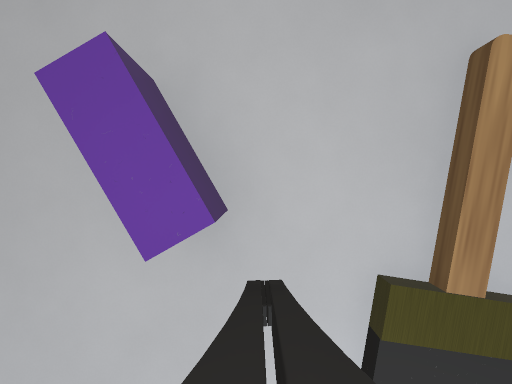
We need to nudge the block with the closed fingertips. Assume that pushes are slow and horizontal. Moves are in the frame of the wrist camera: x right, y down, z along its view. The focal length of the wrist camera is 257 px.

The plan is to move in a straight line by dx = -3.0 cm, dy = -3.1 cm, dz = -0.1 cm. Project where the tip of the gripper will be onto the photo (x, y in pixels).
(196, 217)

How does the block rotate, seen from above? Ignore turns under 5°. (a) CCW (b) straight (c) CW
b

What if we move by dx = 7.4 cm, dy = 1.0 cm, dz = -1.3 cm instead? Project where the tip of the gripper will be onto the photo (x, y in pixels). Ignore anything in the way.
(457, 327)

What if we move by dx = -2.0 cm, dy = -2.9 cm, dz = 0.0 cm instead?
(218, 222)

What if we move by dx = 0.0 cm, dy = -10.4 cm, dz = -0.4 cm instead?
(264, 47)

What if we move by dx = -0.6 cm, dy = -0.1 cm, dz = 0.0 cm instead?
(251, 286)
